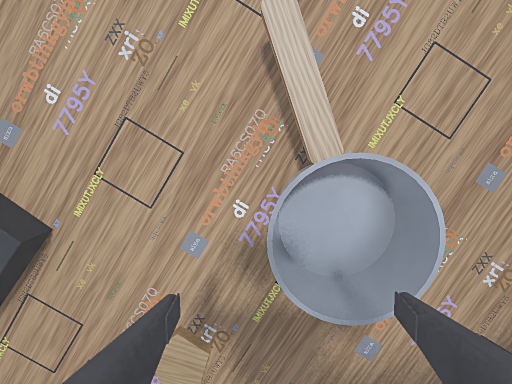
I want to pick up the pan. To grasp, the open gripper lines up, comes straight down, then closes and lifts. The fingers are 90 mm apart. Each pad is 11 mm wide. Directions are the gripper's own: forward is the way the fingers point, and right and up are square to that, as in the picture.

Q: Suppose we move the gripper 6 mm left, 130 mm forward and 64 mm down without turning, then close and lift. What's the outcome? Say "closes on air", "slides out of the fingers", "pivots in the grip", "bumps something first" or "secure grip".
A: bumps something first
